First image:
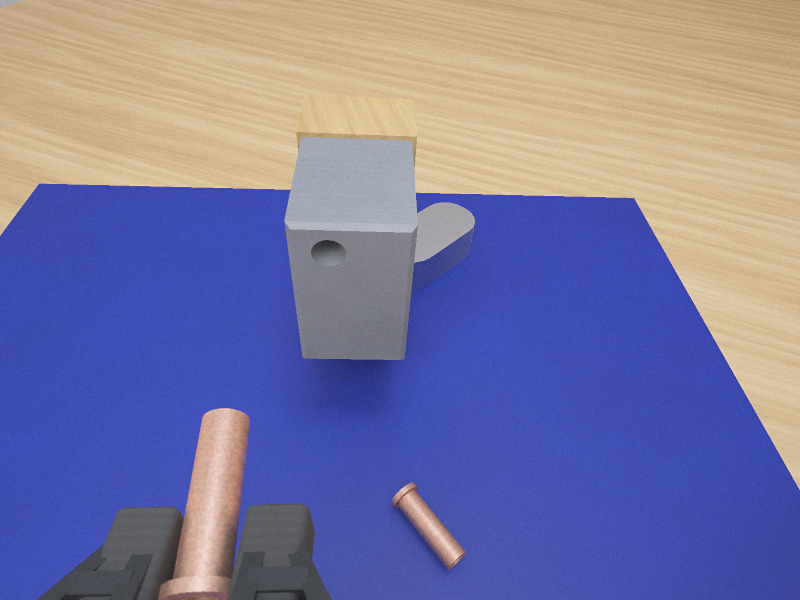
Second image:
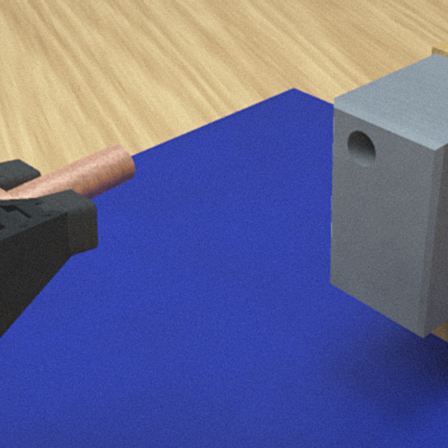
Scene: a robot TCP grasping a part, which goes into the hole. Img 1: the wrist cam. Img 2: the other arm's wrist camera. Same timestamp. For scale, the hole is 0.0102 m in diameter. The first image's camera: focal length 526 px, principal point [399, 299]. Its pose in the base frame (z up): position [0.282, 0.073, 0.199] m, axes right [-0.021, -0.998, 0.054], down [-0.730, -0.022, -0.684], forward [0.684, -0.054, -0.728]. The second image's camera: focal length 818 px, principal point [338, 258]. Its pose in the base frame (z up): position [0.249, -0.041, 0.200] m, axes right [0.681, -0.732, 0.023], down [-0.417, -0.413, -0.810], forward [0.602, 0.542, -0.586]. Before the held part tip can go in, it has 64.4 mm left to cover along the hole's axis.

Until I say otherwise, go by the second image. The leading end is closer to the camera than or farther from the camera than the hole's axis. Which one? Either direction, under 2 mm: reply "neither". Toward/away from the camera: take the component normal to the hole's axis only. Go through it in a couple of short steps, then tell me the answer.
The second image: leading end at [122, 161], hole at [361, 148]
The first image: leading end at [226, 420], hole at [328, 253]
Let g be the gap along the axis, d the offset away from the second image's camera, and s the offset downward in the second image
s ≈ -20.9 mm
In the second image it looks 47.9 mm out along the axis: 0.74 g + 0.67 d + 0.04 s = 47.9
In the first image it looks -15.3 mm across the axis (right is positive): -0.73 d + 0.68 s = -15.3
Solving: g = 64.5 mm, d = 1.5 mm
So: neither
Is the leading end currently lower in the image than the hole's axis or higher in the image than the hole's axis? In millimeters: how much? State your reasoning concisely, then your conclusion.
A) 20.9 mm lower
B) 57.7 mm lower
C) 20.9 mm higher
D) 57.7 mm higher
Leading end at [122, 161], hole at [361, 148]
Gap along the axis ≈ 64.4 mm
Pushed straight in, it lands at [326, 78]
Its miss has a component of 79.1 px up in the image
Scale that way ≈ 3.79 px/mm
Offset = 79.1 / 3.79 = 20.9 mm
So: C
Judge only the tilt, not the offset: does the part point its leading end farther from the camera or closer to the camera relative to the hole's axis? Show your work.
Leading end at [122, 161]
10 mm back along its center line: [84, 179]
If it were straight, that would be at [82, 178]
The difference has a component of 1.1 px closer to the camera
At about 2.0 px/mm, that's 1.1 / 2.0 = 0.6 mm
Its back end leans asin(0.6 / 10) = 3° that way, so its leading end points farther from the camera
So: Farther
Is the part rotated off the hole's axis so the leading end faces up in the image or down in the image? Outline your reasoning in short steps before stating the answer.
Leading end at [122, 161]
10 mm back along its center line: [84, 179]
If it were straight, that would be at [82, 178]
The difference has a component of 2.1 px down in the image
At about 4.85 px/mm, that's 2.1 / 4.85 = 0.4 mm
Its back end leans asin(0.4 / 10) = 2° that way, so its leading end points up in the image
So: Up
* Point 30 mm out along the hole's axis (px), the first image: [320, 333]
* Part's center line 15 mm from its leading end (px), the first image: [214, 501]
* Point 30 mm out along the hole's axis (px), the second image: [280, 189]
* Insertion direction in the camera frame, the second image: [0.68, -0.42, 0.60]
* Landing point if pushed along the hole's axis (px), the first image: [275, 207]
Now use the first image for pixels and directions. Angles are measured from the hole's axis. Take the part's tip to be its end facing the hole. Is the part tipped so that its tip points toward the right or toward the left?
Its tip points toward the left.
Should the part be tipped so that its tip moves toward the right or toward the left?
Its tip should move toward the right.
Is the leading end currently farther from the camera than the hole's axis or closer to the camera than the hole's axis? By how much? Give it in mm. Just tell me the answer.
13.0 mm closer
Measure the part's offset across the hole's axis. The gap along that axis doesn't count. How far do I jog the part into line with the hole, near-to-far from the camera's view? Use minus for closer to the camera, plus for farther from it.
+13.0 mm
